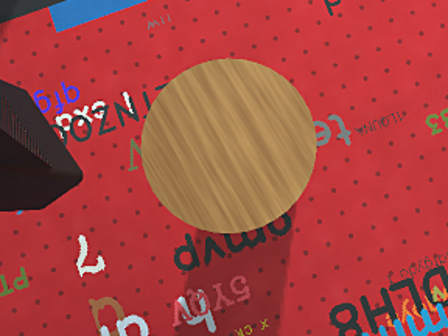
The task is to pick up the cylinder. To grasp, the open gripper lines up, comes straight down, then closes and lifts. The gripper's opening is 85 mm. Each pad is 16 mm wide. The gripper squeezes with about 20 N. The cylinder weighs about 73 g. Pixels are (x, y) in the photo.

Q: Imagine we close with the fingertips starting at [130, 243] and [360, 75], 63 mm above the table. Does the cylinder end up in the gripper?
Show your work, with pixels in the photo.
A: Way in: clear.
The fingers overlap it by 45 mm from their tips.
Width at the pads: 37 mm
Once gripped, the pads press on it head-on.
Weight: about 73 g
Center of mass: [246, 160], 0 mm horizontally from the middle of where it's gripped
The pads can hold that.
Answer: Yes.
